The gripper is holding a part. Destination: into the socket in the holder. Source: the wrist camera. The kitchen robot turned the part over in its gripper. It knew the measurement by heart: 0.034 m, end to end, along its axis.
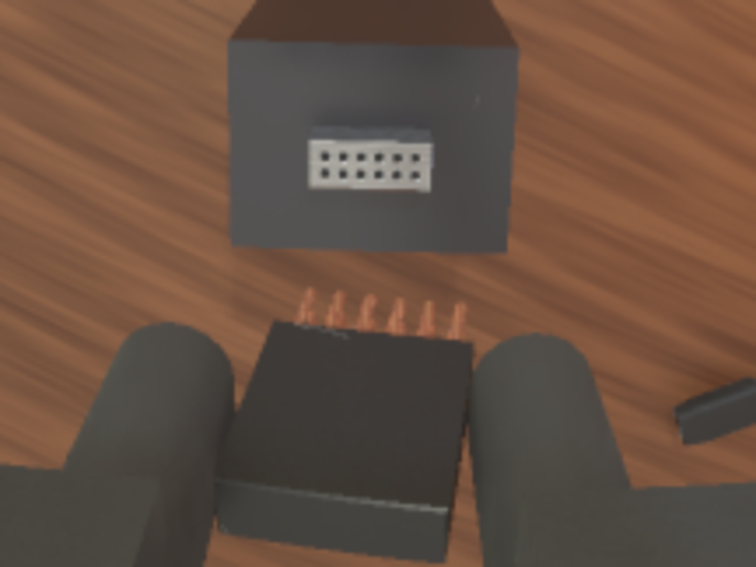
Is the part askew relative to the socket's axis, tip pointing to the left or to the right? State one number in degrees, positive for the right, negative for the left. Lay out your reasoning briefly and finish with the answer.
Tip at [385, 312]
30 mm back along its center line: [336, 497]
If it were straight, that would be at [384, 452]
The difference has a component of 47.9 px to the left
At about 10.77 px/mm, that's 47.9 / 10.77 = 4.4 mm
Its rear end leans asin(4.4 / 30) = 8° that way, so its tip points to the right
So: +8
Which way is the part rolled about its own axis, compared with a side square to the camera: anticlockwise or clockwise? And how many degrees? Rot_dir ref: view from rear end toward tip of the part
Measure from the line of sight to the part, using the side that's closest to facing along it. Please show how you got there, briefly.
Across its tip, its midline runs from [311, 304] to [459, 319]
Square to the camera, that would run from [312, 293] to [457, 330]
So it's rolled about 11° anticlockwise
So: Anticlockwise, 11°
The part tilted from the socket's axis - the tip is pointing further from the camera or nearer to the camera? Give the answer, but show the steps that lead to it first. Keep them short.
Tip at [385, 312]
30 mm back along its center line: [336, 497]
If it were straight, that would be at [384, 452]
The difference has a component of 52.6 px further from the camera
At about 8.69 px/mm, that's 52.6 / 8.69 = 6.1 mm
Its rear end leans asin(6.1 / 30) = 12° that way, so its tip points nearer to the camera
So: Nearer
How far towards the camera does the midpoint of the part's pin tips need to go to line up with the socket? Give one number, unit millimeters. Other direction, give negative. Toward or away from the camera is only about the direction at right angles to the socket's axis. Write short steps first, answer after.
Tip at [385, 312], socket at [370, 166]
Gap along the axis ≈ 86.6 mm
Pushed straight in, it lands at [385, 116]
Its miss has a component of 50.9 px nearer to the camera
Scale that way ≈ 4.96 px/mm
Offset = 50.9 / 4.96 = 10.3 mm
So: -10.3
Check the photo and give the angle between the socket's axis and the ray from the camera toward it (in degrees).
18°
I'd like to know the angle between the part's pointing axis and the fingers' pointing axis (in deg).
14°
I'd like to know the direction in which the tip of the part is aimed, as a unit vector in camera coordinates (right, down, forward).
[0.15, -0.40, 0.90]
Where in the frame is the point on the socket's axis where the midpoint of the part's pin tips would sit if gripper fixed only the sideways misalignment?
[360, 388]
